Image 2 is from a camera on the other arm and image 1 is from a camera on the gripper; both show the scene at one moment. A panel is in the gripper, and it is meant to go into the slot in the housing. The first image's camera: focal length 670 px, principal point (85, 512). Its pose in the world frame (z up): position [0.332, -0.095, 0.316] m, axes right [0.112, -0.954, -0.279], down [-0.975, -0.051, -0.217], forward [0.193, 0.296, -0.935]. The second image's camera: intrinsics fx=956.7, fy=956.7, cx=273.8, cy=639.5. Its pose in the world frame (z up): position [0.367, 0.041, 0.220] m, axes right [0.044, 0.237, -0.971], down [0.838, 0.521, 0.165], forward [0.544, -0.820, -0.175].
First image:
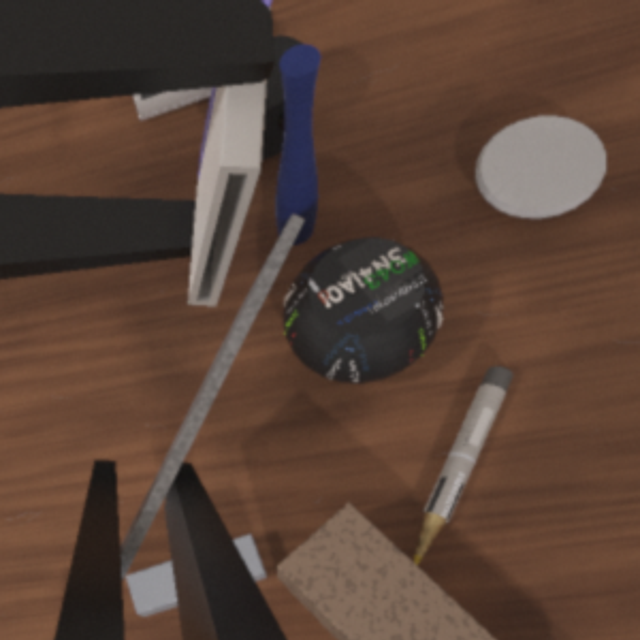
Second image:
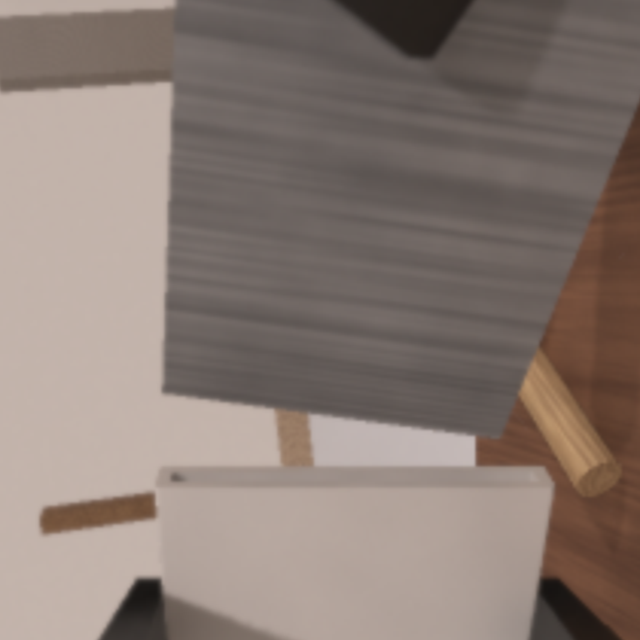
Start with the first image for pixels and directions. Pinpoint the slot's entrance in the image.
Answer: (217, 248)
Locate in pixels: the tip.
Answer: (268, 268)
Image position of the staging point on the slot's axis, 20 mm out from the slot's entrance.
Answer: (211, 334)
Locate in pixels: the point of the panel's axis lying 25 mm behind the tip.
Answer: (215, 373)
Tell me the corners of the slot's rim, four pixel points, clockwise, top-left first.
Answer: (229, 173), (248, 174), (209, 302), (196, 301)
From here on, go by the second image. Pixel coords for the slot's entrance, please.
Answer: (352, 476)
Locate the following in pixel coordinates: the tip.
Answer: (332, 412)
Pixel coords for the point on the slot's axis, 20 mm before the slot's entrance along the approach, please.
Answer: (359, 328)
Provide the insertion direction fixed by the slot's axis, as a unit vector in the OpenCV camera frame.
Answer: [0.00, 0.84, 0.54]
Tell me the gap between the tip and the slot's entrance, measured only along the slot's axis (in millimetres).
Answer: 5
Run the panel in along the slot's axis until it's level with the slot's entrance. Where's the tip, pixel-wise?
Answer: (331, 447)
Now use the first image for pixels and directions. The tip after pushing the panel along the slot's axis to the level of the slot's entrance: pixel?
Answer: (269, 245)
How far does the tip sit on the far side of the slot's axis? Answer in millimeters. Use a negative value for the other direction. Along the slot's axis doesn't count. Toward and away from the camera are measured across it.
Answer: -1
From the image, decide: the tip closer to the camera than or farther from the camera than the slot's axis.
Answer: closer
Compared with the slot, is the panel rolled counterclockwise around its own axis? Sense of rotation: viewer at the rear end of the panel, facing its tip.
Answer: no
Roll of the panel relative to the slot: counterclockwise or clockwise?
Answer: clockwise
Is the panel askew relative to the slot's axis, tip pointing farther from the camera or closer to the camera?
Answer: closer
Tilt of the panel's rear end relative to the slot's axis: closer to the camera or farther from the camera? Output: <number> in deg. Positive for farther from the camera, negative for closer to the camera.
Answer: 4
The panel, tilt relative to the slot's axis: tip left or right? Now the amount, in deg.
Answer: 22 deg right
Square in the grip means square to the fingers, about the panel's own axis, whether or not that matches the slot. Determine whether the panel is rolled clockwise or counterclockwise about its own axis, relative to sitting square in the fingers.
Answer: counterclockwise
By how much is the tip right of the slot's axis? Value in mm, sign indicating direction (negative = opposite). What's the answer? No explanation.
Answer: 11
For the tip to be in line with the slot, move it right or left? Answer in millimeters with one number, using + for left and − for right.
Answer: 11
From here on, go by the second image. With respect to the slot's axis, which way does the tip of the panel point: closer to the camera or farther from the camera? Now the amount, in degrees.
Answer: 21 deg farther
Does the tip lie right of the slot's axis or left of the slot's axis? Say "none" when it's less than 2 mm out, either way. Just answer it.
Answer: left
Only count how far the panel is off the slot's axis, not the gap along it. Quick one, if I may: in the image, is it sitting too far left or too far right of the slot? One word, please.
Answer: left
